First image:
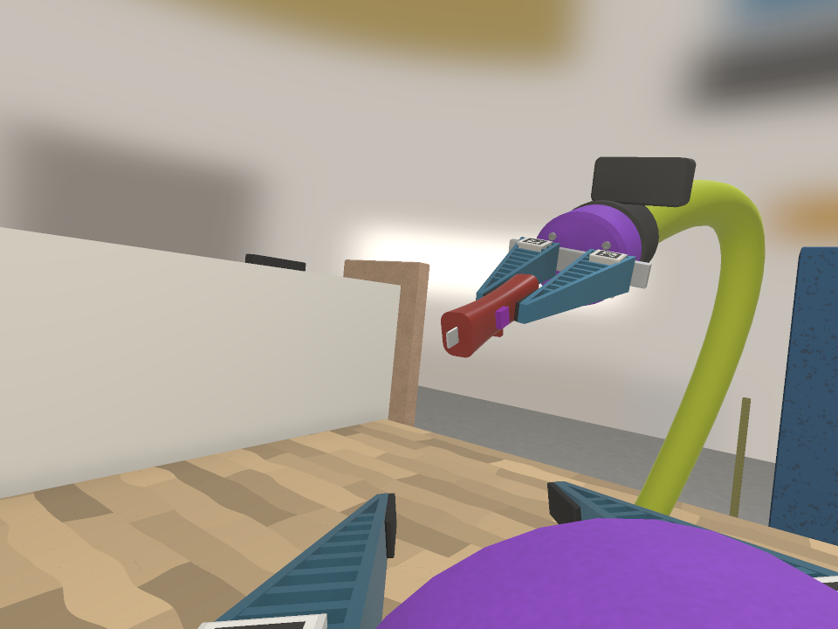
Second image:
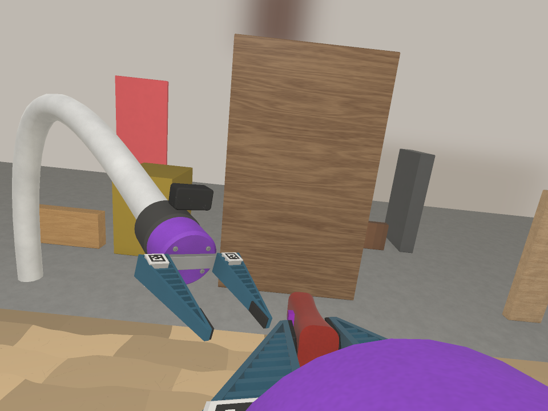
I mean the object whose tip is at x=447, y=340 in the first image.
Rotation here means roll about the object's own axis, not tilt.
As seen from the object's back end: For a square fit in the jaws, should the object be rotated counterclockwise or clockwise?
Counterclockwise
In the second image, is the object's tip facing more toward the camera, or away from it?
Away
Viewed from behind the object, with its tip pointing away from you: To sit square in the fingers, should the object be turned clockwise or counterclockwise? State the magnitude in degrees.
10° counterclockwise
